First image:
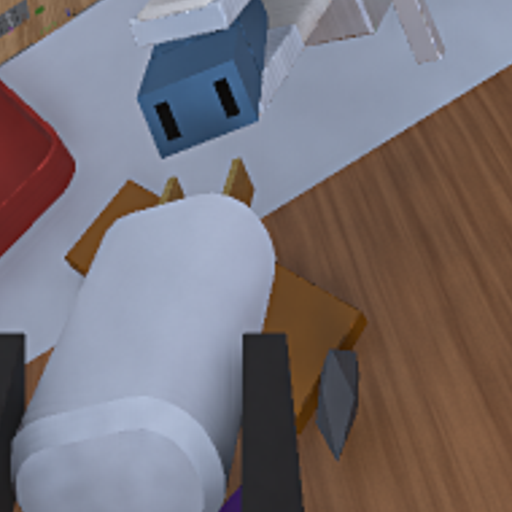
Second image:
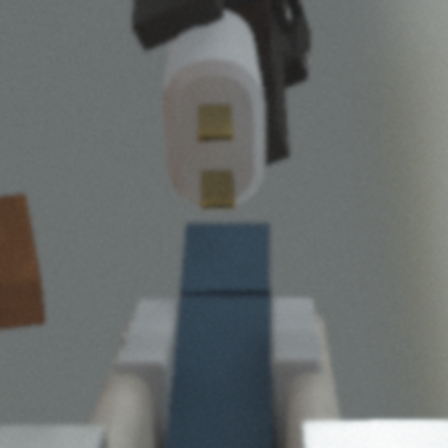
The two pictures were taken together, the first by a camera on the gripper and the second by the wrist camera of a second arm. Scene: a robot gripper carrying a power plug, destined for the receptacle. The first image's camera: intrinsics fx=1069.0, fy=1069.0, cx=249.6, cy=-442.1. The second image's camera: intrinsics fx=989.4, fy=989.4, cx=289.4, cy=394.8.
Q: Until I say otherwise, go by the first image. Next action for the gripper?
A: Tilt the power plug's rear end 6° right and 8° towards the camera, pivoting on its tip. Move the power plug 5 mm left. Then guide it straight in.
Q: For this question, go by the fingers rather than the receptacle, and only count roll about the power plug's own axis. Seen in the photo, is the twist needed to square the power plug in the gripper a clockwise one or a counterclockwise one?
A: It's a clockwise twist.
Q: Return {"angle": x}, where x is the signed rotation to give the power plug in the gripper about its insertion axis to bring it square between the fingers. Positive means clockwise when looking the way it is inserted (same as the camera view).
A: {"angle": 24}
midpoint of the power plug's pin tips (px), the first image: (211, 182)
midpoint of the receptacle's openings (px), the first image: (197, 109)
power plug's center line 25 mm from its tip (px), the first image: (174, 292)
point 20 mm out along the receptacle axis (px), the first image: (185, 165)
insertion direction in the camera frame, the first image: [0.06, 0.01, 1.00]
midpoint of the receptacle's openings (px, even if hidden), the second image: (230, 276)
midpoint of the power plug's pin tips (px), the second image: (217, 173)
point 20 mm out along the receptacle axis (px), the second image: (232, 206)
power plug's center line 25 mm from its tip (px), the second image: (214, 123)
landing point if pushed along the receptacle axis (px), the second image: (212, 254)
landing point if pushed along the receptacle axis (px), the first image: (223, 113)
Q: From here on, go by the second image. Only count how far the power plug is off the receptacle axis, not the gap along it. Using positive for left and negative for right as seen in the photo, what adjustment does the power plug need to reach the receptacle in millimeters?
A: -3 mm
